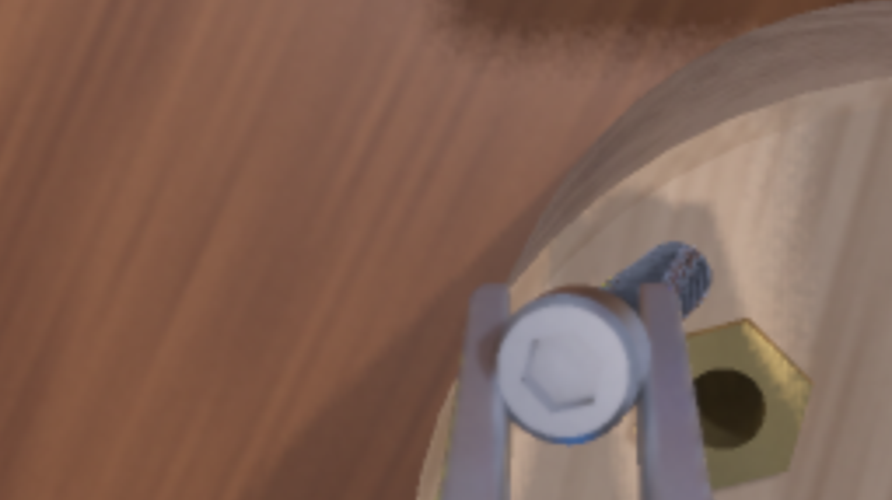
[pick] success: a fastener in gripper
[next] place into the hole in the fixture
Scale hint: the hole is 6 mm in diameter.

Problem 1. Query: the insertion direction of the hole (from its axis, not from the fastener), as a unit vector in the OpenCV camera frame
[0.09, -0.31, 0.95]
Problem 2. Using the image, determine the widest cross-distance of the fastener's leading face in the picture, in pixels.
72
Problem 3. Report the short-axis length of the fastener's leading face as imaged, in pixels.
70
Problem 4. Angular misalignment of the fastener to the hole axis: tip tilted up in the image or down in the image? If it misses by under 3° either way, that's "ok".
down
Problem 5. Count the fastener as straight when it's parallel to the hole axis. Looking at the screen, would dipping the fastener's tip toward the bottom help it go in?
No
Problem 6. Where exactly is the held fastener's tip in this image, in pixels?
x=675, y=277
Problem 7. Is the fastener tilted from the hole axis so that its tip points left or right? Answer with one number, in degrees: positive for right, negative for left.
6
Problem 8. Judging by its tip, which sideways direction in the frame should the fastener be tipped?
Left
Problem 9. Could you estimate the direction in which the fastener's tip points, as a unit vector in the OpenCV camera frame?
[0.19, -0.21, 0.96]
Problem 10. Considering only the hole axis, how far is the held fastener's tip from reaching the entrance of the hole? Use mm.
6.7 mm
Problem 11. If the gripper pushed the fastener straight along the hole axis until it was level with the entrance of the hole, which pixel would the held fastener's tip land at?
x=680, y=256
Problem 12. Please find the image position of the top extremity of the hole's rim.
x=724, y=368
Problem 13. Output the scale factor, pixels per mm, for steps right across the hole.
14.1
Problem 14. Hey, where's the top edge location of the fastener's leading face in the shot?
x=677, y=241
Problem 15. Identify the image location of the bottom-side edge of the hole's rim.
x=722, y=449
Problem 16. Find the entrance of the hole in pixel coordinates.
x=723, y=409
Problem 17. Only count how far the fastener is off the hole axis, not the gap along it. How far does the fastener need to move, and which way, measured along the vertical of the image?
11.0 mm toward the bottom
